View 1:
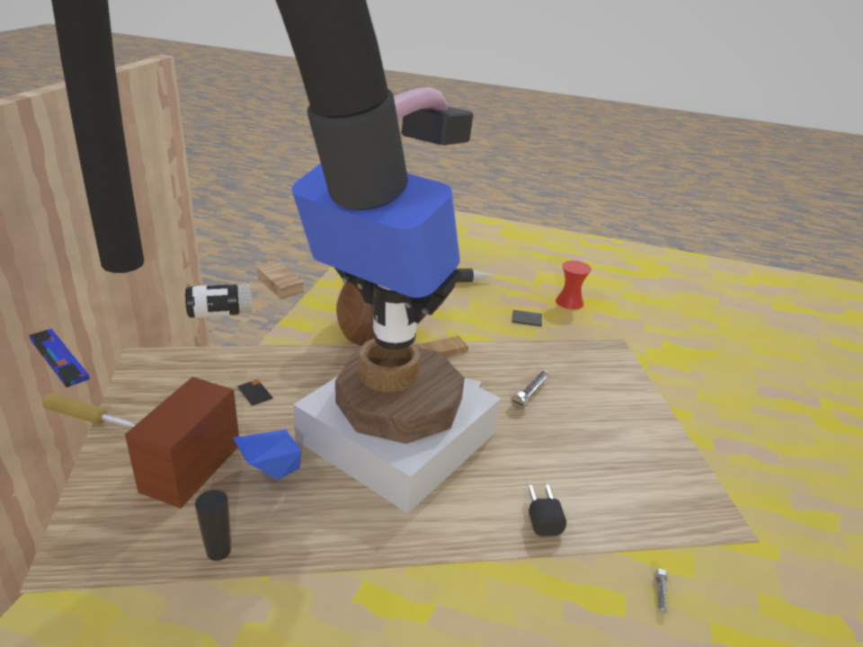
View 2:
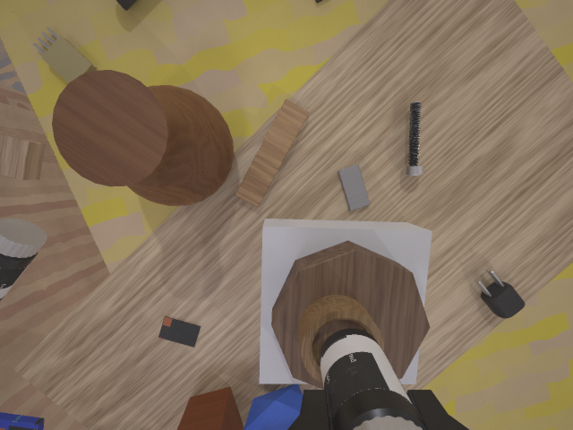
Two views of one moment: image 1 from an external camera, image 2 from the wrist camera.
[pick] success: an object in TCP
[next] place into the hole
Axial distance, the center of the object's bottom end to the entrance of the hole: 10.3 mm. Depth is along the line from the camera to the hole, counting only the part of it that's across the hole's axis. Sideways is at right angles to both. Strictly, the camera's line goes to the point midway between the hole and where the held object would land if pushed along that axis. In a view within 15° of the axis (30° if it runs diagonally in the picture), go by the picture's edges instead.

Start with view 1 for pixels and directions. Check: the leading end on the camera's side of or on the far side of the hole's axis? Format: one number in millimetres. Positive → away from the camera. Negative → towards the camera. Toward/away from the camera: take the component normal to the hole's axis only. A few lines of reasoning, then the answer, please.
View 1: leading end at (394, 339), hole at (389, 352)
View 2: leading end at (349, 354), hole at (342, 350)
Let g be the gap along the axis, d the offset away from view 1's camera, and s the offset to the right in view 1
s ≈ 3.3 mm
In view 1 it looks 10.1 mm out along the axis: 0.82 g + 0.57 d = 10.1
In view 2 it looks 3.1 mm out along the axis: 0.6 g - 0.77 d - 0.22 s = 3.1
Solving: g = 10.2 mm, d = 3.0 mm
Answer: +3.0
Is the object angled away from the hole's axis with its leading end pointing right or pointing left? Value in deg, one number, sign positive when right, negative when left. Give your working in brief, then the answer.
Leading end at (394, 339)
30 mm back along its center line: (395, 305)
If it were straight, that would be at (396, 306)
The difference has a component of 1.0 px left
At about 1.36 px/mm, that's 1.0 / 1.36 = 0.7 mm
Its rear end leans asin(0.7 / 30) = 1° that way, so its leading end points right
Answer: +1
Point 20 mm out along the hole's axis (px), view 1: (390, 330)
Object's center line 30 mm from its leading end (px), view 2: (367, 403)
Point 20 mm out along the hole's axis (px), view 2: (352, 376)
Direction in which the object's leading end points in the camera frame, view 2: [0.00, -0.13, 0.99]
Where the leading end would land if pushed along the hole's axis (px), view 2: (344, 342)
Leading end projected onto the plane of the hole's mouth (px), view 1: (394, 350)
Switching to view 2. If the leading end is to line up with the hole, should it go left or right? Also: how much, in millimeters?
Left, 2.4 mm
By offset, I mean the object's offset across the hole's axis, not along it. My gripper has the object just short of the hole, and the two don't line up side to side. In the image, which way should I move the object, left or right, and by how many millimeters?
Left, 2.4 mm
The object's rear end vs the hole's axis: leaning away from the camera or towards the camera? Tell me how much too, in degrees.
Towards, 1°
